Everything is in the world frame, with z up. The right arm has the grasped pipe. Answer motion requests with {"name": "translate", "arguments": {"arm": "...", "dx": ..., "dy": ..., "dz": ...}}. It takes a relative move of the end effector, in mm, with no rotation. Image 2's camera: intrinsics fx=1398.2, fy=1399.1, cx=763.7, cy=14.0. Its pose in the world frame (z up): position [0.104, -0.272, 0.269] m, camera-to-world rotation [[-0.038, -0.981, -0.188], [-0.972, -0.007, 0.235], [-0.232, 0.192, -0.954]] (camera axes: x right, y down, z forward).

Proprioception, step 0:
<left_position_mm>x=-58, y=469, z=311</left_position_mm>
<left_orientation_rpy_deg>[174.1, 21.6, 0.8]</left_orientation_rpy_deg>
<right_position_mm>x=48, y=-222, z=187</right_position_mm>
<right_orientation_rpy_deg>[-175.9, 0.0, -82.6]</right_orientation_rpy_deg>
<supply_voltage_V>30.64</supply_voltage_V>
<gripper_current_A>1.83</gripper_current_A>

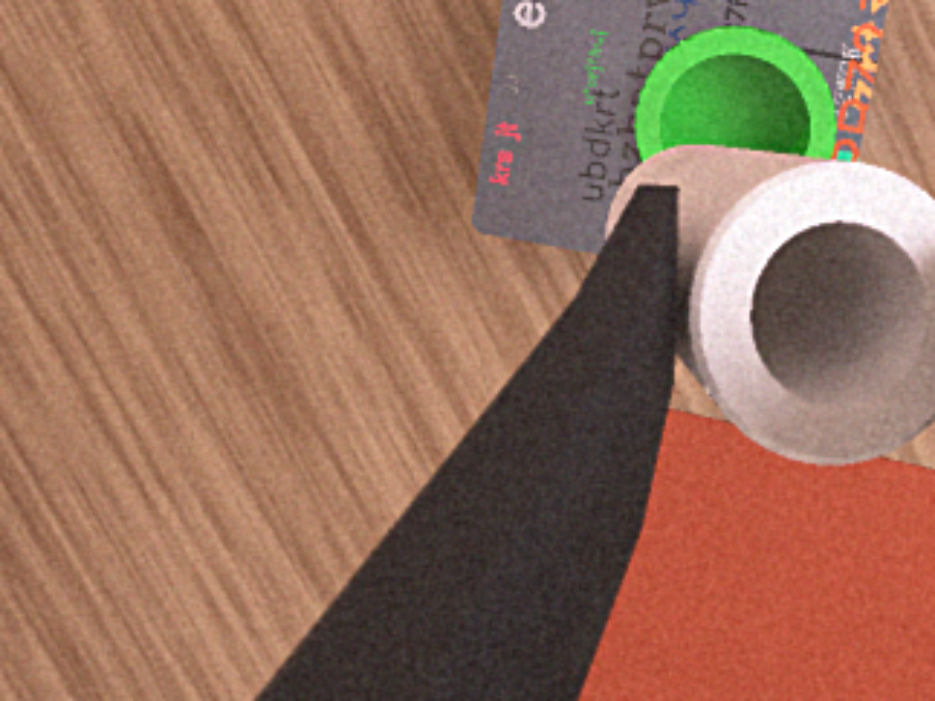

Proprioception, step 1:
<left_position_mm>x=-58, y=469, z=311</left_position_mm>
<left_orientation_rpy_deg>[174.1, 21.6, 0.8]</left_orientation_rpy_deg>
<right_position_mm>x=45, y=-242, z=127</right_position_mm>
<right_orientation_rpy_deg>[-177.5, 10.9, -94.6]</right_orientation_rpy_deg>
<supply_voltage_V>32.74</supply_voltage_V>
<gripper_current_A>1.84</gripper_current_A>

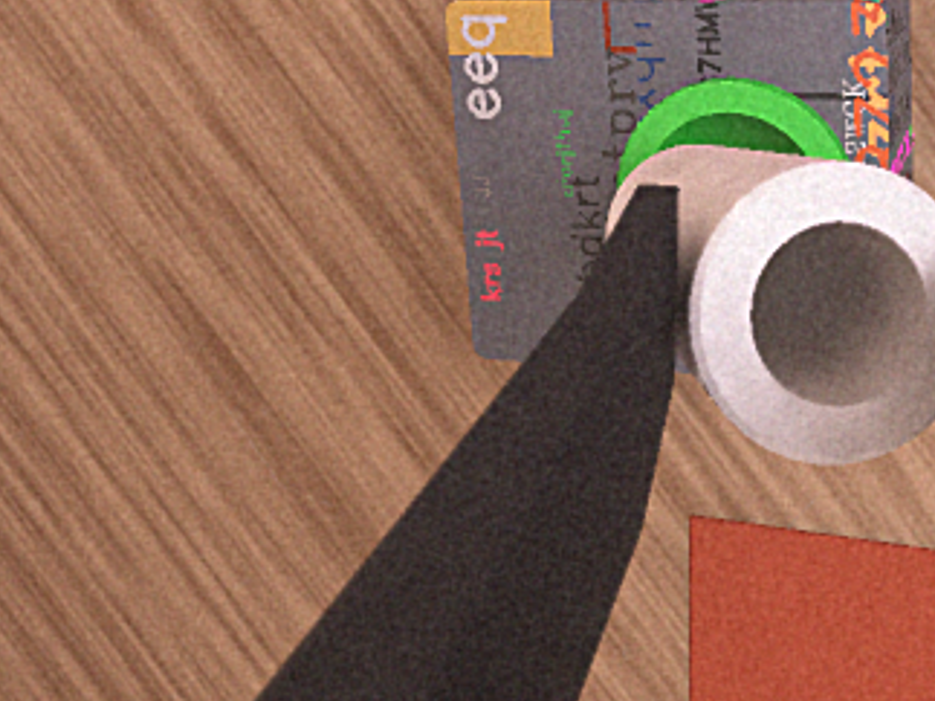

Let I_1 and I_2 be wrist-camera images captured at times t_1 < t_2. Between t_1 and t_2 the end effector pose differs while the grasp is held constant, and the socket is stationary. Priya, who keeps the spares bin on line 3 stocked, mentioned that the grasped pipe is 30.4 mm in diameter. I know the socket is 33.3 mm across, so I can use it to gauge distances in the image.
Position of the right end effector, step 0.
x=48, y=-222, z=187
